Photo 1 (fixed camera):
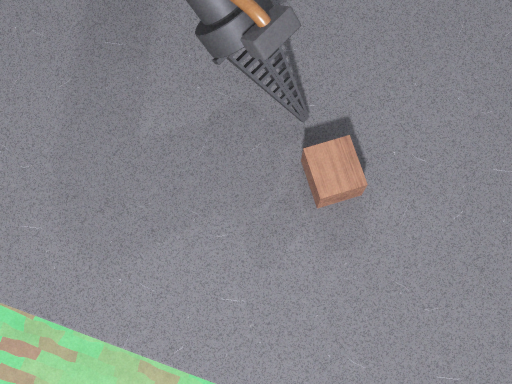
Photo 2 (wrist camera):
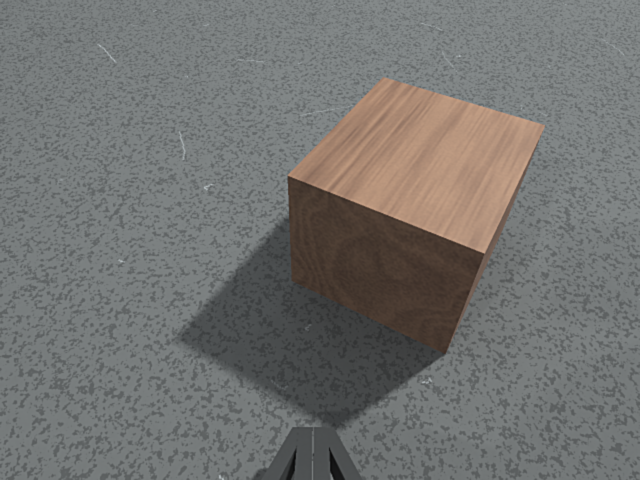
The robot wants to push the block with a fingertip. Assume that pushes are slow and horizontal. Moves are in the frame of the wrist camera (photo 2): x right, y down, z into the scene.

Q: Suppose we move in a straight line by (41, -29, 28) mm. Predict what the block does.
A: It slides, and turns counterclockwise by about 20° (seen from above).

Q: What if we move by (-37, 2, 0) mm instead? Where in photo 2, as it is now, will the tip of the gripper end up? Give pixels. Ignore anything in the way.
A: (158, 446)
